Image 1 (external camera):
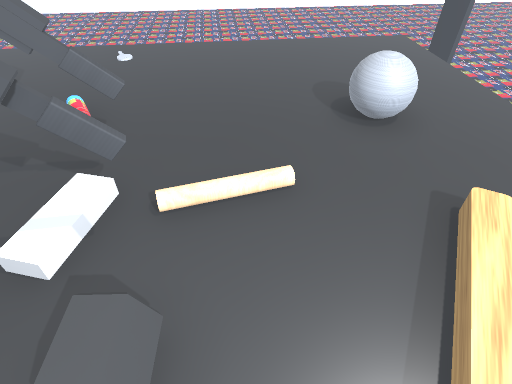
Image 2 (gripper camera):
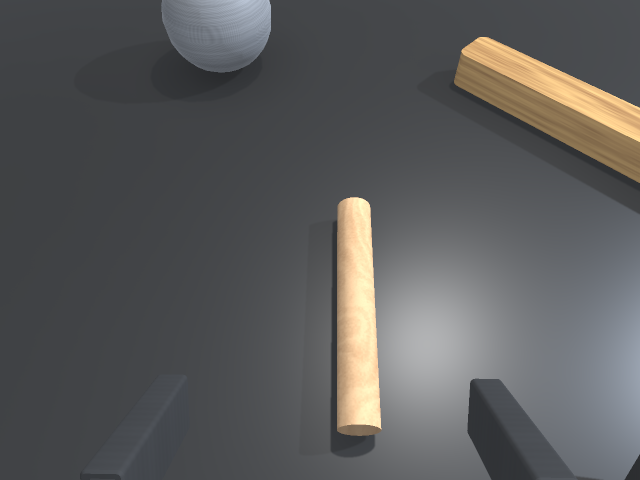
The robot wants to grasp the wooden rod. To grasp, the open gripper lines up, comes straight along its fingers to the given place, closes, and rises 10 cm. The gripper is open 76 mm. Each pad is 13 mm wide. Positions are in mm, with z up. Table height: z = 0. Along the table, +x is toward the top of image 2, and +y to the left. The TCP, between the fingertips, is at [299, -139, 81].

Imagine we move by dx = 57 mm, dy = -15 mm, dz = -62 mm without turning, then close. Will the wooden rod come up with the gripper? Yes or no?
No

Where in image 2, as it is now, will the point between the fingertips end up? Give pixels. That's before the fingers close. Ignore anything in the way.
[360, 315]
